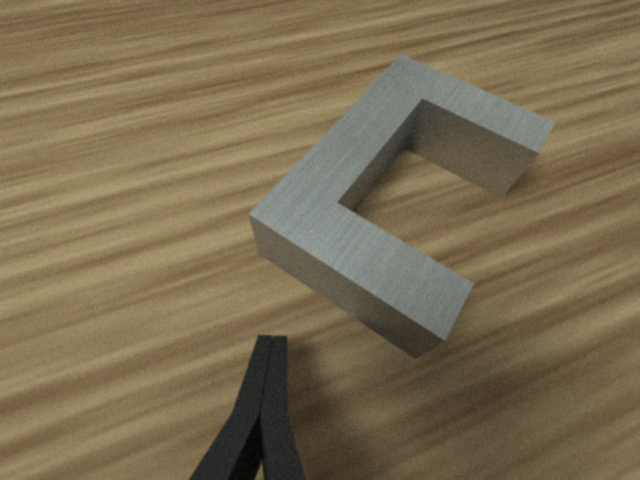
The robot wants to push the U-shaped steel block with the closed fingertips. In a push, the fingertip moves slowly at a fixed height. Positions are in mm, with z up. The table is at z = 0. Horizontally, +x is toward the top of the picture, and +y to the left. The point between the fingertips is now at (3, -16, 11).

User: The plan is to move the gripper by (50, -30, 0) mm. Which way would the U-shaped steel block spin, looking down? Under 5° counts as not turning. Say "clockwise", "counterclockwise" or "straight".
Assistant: straight
